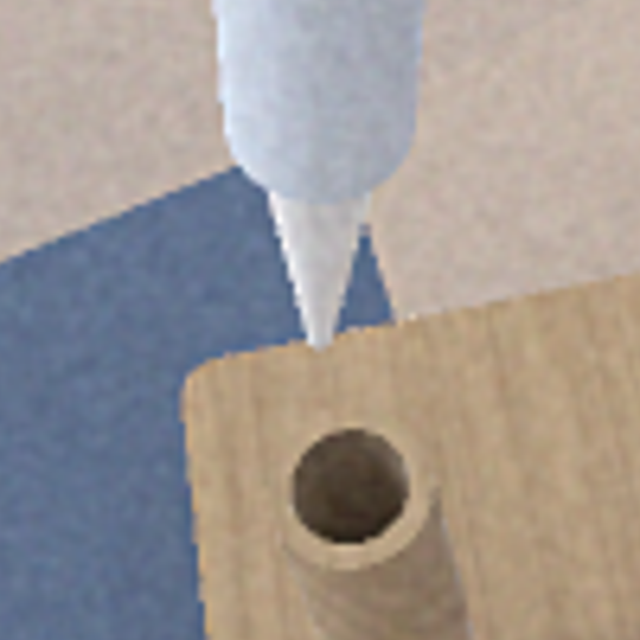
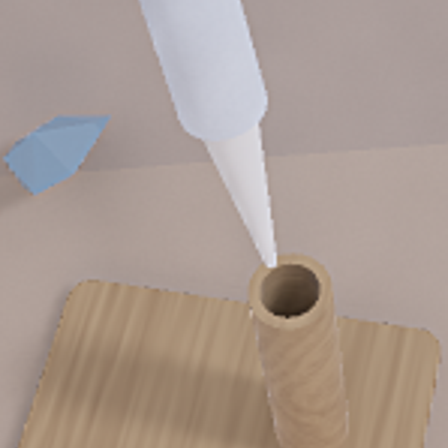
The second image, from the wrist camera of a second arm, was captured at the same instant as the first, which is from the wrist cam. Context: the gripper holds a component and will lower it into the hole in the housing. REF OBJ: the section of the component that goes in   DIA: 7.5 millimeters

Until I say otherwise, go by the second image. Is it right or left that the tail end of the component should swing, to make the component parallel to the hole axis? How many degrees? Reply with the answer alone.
4 deg right

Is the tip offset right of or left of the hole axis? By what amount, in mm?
1.8 mm left

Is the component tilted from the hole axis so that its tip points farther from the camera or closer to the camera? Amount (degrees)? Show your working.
If it were straight, the component would be seen about 29° from end-on
It's seen about 39° from end-on
Its tail end leans 39 - 29 = 10° farther from the camera, so its tip points closer to the camera
Answer: 10 deg closer

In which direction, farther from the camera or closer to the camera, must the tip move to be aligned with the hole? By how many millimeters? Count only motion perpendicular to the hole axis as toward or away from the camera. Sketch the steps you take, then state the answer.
The second image: tip at (271, 263), hole at (289, 290)
The first image: tip at (320, 338), hole at (349, 486)
Let g be the gap along the axis, d the offset away from the second image's camera, and s the offset to the right in the second image
s ≈ -1.8 mm
In the second image it looks 3.9 mm out along the axis: 0.47 g + 0.88 d + 0.01 s = 3.9
In the first image it looks 9.3 mm out along the axis: 0.44 g - 0.87 d - 0.21 s = 9.3
Solving: g = 14.1 mm, d = -3.1 mm
Answer: 3.1 mm farther

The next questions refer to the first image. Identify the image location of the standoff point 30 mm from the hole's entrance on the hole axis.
(279, 263)

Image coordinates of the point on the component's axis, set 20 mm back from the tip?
(320, 203)

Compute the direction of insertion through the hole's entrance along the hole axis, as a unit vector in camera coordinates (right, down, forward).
[0.15, 0.68, 0.72]

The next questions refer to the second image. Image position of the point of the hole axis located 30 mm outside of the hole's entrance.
(271, 177)

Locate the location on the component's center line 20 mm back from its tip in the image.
(241, 165)

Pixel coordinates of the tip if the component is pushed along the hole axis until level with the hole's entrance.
(280, 312)

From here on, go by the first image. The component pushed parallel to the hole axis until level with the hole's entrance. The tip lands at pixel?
(350, 437)

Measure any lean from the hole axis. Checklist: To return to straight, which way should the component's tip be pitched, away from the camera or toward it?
The tip should be pitched 8° toward the camera.
